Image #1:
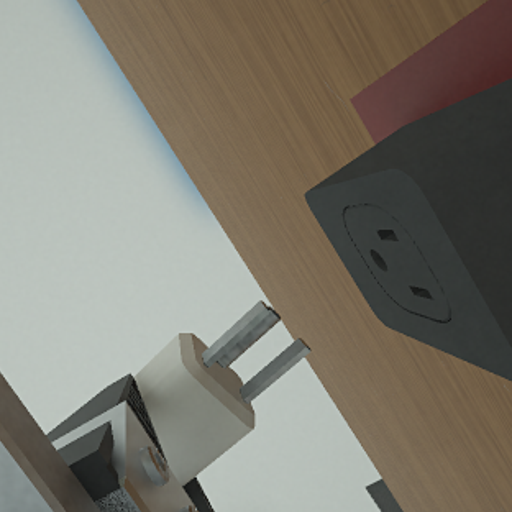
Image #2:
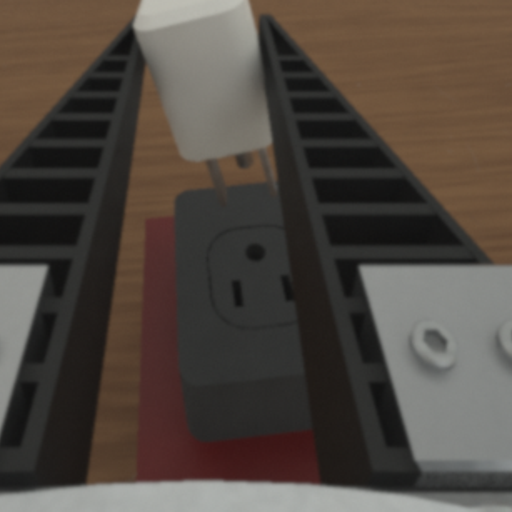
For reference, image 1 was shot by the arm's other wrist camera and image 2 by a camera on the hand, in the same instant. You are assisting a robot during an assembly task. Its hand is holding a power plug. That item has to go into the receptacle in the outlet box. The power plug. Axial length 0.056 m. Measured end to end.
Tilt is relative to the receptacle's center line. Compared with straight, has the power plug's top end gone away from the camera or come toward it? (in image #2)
Away
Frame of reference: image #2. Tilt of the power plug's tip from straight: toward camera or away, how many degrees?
Toward, 2°
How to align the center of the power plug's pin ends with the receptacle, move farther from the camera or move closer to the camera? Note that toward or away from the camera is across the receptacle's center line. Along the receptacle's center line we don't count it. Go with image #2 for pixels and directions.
Closer
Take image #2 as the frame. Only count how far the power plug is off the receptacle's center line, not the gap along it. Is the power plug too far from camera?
Yes
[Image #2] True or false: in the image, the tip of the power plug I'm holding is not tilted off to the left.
True
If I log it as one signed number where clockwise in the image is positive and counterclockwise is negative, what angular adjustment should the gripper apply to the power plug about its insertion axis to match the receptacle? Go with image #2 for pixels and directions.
-5°
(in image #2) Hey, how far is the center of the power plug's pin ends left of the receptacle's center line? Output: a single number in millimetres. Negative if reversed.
2.5
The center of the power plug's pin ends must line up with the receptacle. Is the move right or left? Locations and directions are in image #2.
Right
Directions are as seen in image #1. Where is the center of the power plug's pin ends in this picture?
(280, 318)
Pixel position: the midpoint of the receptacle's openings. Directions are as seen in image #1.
(391, 262)
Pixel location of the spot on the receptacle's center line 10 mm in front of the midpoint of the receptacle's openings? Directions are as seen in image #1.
(343, 291)
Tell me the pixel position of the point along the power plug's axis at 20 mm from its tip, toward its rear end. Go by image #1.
(216, 375)
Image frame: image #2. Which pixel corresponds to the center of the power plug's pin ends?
(247, 179)
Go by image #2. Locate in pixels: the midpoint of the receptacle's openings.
(259, 271)
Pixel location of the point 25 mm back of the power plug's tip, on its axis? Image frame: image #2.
(223, 101)
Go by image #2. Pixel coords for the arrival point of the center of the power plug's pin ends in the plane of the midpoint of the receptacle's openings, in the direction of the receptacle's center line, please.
(248, 236)
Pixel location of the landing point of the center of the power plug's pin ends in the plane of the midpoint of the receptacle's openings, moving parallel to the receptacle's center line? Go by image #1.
(370, 262)
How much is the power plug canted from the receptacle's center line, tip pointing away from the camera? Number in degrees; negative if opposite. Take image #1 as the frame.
-7
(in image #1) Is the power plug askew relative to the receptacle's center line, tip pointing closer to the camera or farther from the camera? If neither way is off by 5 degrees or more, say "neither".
Closer
